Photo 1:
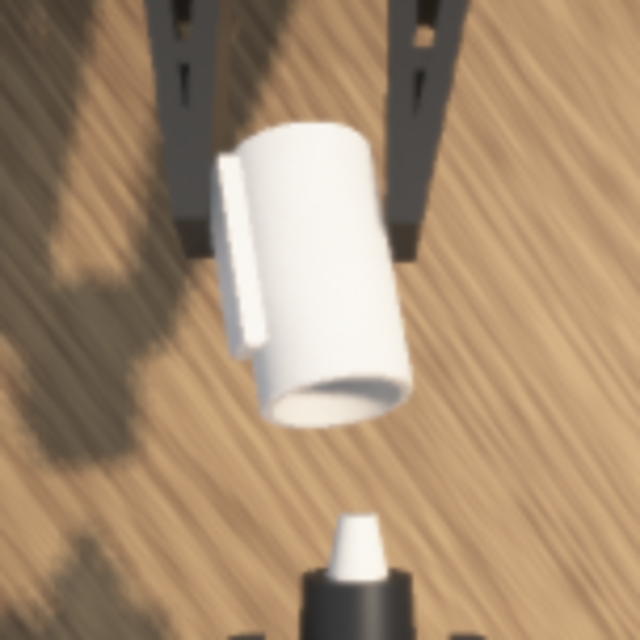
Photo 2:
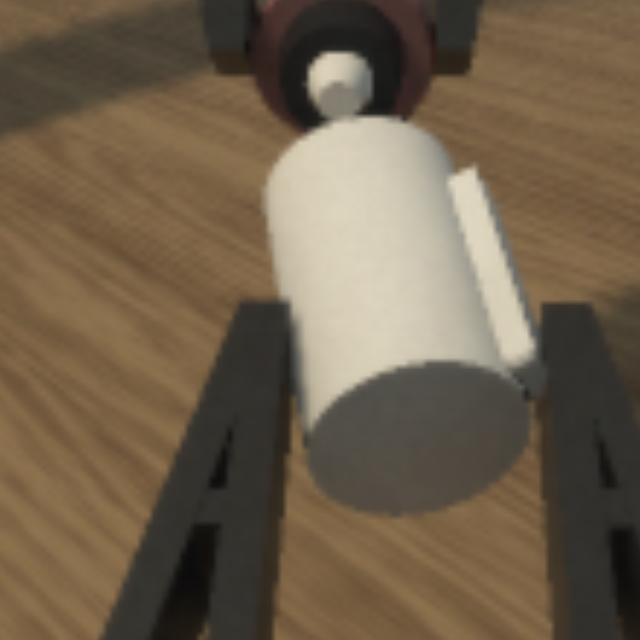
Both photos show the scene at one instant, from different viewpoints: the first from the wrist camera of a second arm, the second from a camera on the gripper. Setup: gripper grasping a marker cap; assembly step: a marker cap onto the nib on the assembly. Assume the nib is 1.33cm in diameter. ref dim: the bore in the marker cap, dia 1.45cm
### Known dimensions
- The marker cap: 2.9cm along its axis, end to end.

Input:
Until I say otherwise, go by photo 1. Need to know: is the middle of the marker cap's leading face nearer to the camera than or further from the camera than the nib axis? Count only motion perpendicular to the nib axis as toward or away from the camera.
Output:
further
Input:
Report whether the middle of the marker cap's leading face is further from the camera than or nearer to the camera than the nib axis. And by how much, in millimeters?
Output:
further, 4.9 mm
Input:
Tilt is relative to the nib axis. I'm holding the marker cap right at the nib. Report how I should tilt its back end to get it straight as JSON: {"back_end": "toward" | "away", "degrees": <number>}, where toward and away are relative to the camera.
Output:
{"back_end": "toward", "degrees": 21}
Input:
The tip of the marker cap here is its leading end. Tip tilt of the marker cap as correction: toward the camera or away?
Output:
As correction, the tip should be tilted 21° away from the camera.
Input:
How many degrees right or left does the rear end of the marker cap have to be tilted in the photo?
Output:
9° right.
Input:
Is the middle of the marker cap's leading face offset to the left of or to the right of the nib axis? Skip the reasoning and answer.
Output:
left
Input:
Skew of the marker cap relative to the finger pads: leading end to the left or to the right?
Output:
right
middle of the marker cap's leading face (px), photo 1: [337, 403]
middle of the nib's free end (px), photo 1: [357, 514]
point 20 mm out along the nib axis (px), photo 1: [357, 325]
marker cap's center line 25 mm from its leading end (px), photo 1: [303, 199]
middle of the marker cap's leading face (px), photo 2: [360, 191]
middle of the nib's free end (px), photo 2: [338, 102]
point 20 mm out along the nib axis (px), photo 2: [332, 170]
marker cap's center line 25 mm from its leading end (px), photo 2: [409, 398]
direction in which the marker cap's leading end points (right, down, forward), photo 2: [-0.20, -0.61, 0.77]
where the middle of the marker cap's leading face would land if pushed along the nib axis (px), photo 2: [361, 150]
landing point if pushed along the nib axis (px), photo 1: [337, 509]
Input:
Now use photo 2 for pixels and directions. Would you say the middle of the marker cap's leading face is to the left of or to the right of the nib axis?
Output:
right
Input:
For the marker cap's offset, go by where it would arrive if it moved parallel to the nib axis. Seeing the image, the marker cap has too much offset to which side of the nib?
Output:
The right
